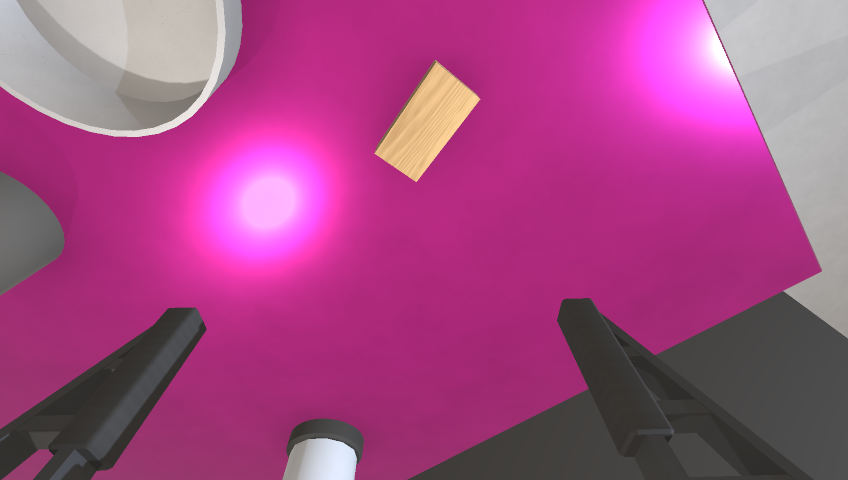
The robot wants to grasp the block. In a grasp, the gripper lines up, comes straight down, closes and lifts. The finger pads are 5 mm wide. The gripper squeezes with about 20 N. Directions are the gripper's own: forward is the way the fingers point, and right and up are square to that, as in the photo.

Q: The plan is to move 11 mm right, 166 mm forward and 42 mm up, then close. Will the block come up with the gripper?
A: No.
